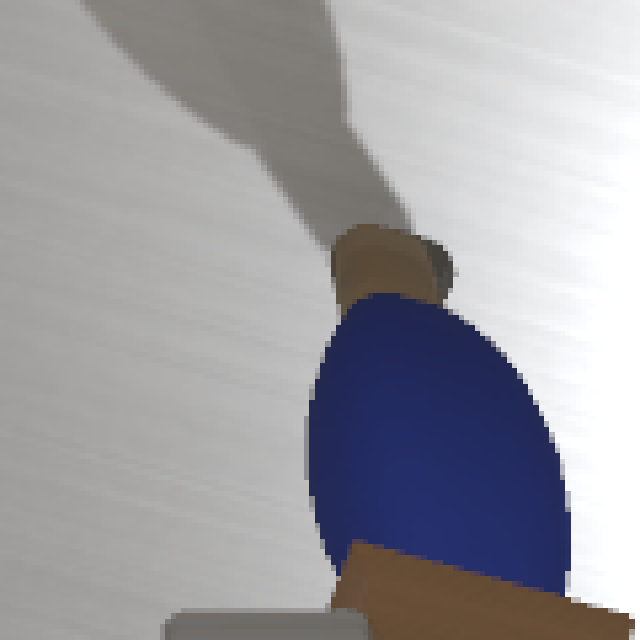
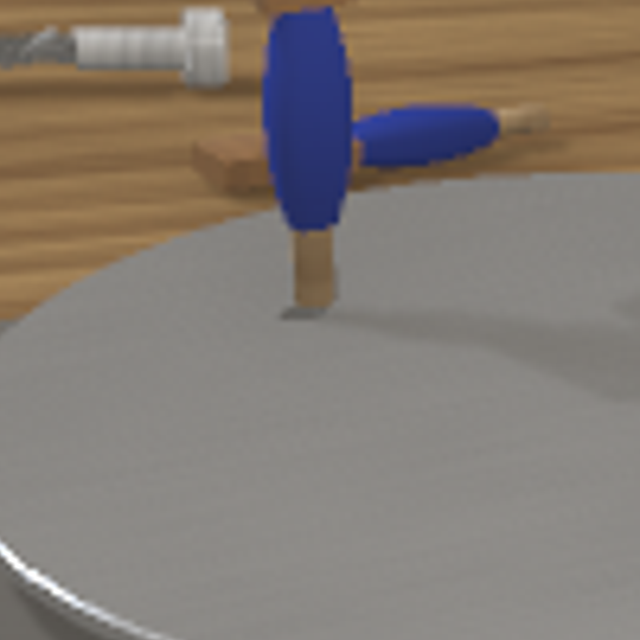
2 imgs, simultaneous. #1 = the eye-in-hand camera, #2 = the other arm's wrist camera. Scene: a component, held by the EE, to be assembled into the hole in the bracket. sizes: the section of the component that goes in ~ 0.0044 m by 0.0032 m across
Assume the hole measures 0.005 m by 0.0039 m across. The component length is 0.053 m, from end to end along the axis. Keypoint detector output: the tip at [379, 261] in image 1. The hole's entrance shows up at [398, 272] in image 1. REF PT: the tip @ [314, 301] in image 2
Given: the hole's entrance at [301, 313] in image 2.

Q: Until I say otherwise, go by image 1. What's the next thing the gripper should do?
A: Tilt the component's rear end 3 degrees farther from the camera, pivoting on its tip. Shift the component 1 mm right and 1 mm farther from the camera. Then guide it straight in.
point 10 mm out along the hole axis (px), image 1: [418, 377]
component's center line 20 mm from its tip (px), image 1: [431, 465]
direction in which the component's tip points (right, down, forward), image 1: [-0.03, -0.42, 0.90]
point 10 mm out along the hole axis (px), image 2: [296, 224]
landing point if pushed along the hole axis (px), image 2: [315, 314]
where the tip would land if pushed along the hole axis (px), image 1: [376, 247]
